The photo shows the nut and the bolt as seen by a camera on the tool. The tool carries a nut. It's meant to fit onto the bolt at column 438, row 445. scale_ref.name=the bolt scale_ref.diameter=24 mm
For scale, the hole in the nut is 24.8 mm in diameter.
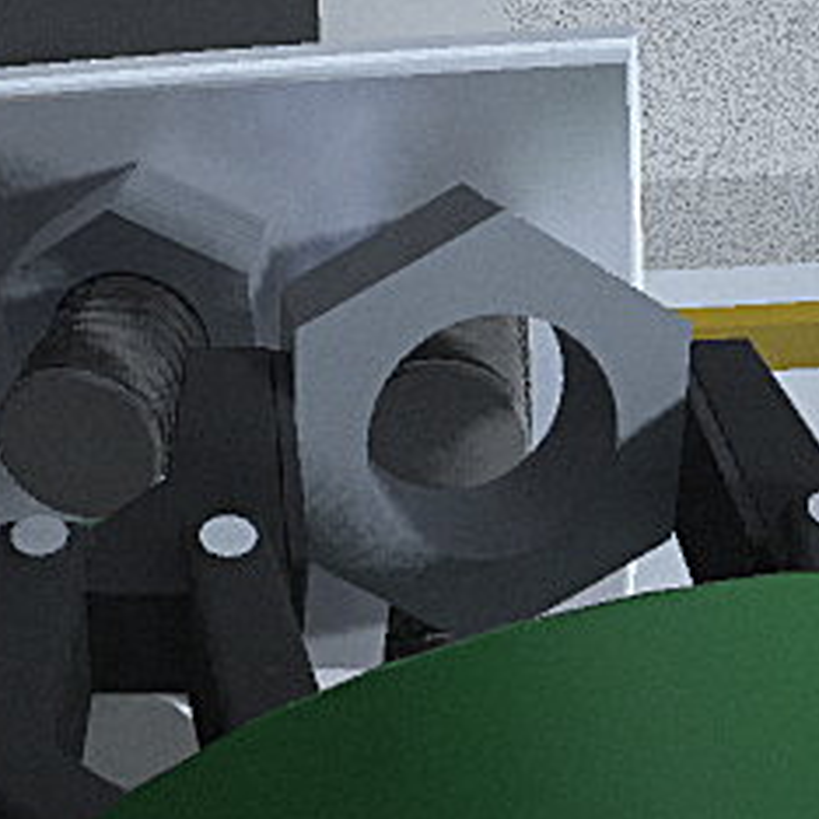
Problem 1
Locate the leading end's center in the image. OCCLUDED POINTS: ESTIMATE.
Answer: (454, 383)
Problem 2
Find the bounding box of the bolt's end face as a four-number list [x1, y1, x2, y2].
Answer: [352, 369, 524, 515]
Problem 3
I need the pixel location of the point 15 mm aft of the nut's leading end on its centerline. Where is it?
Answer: (482, 423)
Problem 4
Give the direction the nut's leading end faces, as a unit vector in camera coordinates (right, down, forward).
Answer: [0.00, -0.13, 0.99]
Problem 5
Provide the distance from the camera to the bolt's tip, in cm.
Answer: 17.2 cm
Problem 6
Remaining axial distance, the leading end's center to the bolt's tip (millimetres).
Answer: 14.8 mm
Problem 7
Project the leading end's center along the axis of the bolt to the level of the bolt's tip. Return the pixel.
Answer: (457, 322)
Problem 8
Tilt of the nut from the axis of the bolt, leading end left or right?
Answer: left
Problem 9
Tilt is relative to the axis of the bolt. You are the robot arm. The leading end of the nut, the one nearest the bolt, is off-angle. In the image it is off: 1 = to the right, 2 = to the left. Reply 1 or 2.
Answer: 2
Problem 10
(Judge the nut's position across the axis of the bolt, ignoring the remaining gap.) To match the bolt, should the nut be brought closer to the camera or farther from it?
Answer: Farther
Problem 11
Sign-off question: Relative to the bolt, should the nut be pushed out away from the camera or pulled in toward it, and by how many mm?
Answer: Out away from the camera, 17.3 mm
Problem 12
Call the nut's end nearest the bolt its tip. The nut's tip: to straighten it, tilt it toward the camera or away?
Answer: Toward, by 14.3°.
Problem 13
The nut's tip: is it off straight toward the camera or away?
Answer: Away, by 14.3°.
